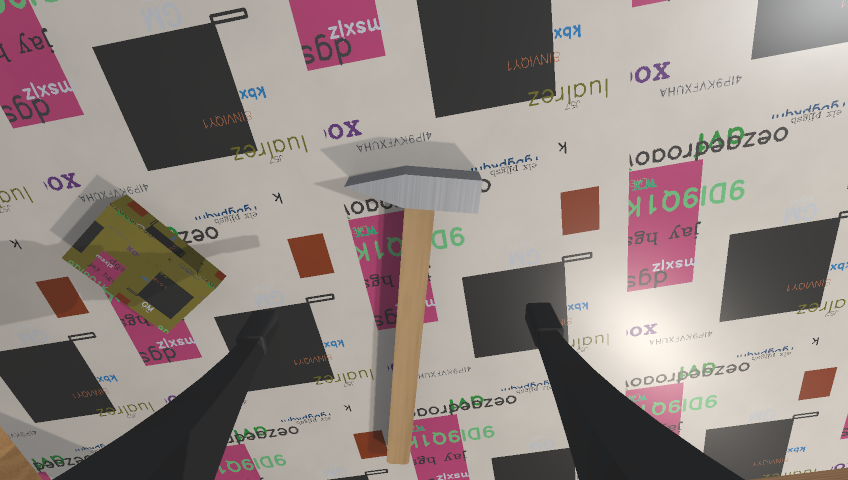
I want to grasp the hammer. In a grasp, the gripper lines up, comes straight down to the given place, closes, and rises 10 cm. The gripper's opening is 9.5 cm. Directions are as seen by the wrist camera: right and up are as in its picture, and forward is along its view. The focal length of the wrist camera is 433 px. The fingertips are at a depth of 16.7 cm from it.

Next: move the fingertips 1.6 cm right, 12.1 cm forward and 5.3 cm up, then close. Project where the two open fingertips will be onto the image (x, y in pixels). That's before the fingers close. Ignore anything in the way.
[363, 205] and [506, 201]

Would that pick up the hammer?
Yes.
